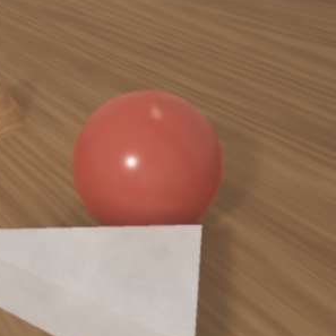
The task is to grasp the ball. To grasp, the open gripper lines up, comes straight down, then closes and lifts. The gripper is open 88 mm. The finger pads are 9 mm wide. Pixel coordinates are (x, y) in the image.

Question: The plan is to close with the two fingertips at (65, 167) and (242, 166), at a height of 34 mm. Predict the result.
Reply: It's held firmly, and lifts cleanly.
